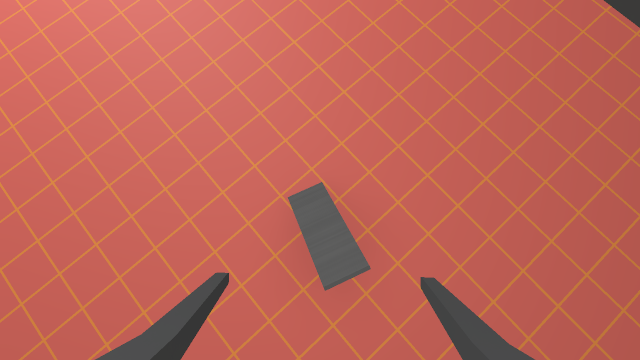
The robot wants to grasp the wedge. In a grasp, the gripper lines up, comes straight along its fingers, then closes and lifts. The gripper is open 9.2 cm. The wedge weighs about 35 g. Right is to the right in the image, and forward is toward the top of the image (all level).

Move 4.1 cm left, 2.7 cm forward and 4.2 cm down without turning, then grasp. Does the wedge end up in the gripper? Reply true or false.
false

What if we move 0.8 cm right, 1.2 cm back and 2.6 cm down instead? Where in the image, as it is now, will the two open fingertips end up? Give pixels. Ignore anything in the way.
(255, 296) and (422, 300)

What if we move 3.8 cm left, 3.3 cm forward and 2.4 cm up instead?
(130, 201) and (341, 205)

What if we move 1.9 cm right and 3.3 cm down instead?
(277, 273) and (435, 276)

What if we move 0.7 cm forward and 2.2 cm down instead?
(241, 262) and (407, 265)

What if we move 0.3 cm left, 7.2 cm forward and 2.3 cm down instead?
(242, 150) and (394, 153)
